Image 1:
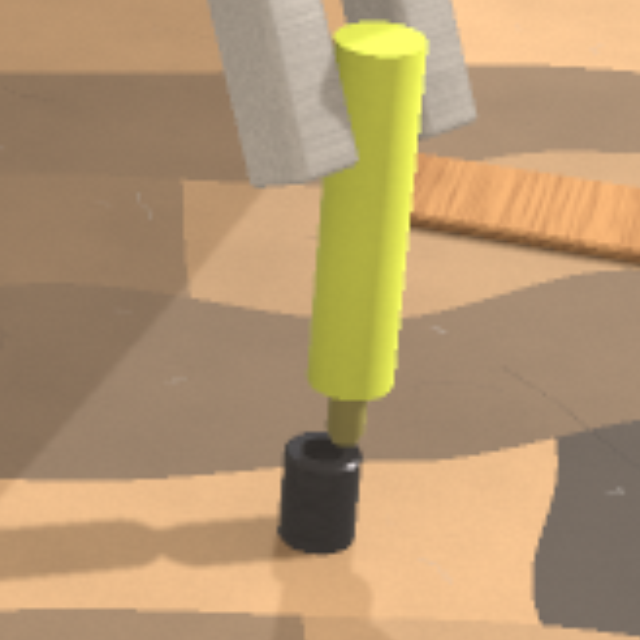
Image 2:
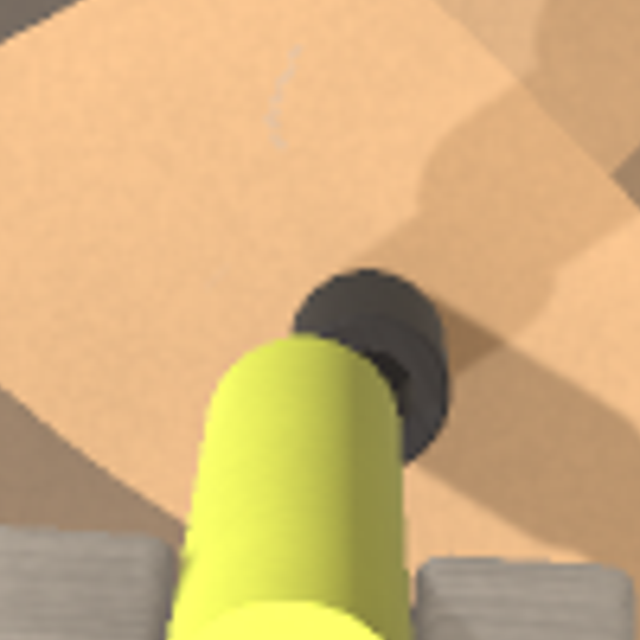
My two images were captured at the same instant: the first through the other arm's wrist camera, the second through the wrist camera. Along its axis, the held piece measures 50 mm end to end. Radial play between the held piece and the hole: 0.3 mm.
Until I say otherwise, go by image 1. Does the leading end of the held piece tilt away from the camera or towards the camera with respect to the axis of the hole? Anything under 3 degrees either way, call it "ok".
ok
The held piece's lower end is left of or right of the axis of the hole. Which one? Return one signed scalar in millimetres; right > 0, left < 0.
2.4
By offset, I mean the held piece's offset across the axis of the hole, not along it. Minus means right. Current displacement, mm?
-2.4 mm
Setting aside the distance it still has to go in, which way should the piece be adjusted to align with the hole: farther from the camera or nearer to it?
Nearer
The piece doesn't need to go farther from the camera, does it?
No, it doesn't.
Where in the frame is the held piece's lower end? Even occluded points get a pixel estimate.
(344,439)
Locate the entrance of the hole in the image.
(323,449)
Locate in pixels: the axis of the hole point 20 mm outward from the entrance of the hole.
(336,296)
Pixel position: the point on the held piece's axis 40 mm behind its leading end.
(373,123)
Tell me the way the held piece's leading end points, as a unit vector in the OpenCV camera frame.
[-0.03, 0.89, 0.46]
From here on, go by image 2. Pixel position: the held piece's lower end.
(305,390)
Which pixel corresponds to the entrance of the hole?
(367,396)
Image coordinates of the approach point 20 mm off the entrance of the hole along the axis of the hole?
(369,503)
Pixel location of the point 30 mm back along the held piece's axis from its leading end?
(295,562)
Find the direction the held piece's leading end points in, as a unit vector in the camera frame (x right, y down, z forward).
[0.04, -0.32, 0.95]
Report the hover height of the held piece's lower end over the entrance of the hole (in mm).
0.2 mm
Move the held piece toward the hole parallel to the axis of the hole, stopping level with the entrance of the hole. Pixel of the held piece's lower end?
(305,390)
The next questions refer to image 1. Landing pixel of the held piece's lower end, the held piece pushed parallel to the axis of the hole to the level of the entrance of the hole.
(344,440)
